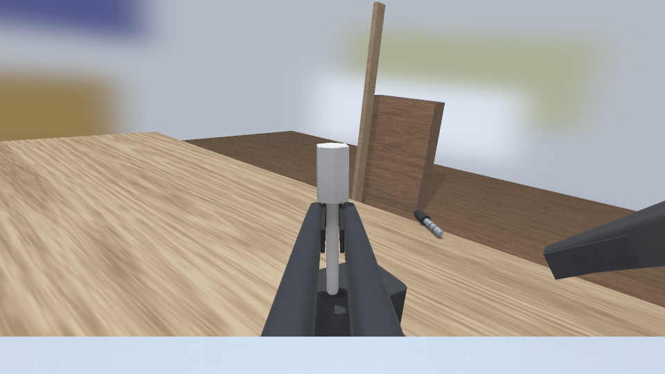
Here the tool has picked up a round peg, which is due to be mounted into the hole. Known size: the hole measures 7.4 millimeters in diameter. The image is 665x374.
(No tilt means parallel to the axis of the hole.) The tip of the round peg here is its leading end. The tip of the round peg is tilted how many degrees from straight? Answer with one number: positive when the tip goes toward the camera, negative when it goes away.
+3°
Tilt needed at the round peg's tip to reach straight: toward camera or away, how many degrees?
Away, 3°
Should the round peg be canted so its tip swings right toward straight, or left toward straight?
Left
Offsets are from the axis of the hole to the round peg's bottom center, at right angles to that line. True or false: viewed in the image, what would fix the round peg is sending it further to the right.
True
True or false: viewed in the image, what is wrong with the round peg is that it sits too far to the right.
False
